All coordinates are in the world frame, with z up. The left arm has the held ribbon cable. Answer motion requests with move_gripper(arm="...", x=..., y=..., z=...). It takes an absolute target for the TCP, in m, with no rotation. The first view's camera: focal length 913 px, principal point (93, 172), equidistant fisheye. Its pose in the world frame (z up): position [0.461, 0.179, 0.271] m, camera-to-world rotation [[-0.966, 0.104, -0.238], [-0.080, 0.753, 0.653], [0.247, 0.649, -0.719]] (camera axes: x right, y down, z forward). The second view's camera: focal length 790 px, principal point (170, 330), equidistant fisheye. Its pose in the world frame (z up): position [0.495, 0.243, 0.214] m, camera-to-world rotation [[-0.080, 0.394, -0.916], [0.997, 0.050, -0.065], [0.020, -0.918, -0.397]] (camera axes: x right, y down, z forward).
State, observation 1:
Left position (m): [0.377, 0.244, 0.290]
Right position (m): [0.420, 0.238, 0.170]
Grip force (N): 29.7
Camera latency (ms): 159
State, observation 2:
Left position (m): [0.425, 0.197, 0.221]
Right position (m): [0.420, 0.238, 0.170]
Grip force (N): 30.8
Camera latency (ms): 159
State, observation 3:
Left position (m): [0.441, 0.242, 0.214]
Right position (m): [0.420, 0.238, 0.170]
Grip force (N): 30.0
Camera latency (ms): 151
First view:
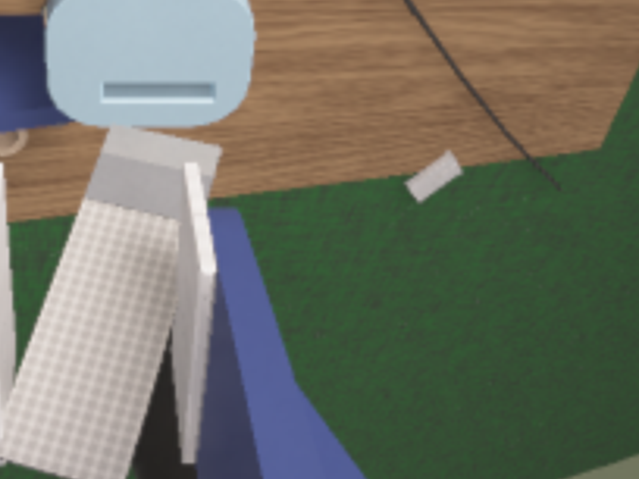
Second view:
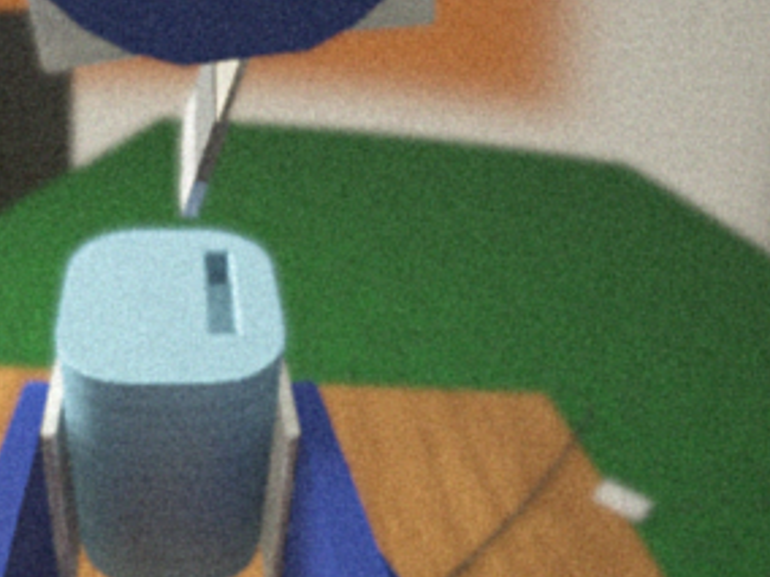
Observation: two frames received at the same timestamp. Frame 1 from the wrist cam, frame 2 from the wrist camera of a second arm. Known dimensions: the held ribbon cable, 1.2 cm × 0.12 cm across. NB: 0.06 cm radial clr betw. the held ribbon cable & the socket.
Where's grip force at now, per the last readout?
30.0 N
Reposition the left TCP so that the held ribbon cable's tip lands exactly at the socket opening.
move_gripper(arm="left", x=0.438, y=0.245, z=0.202)
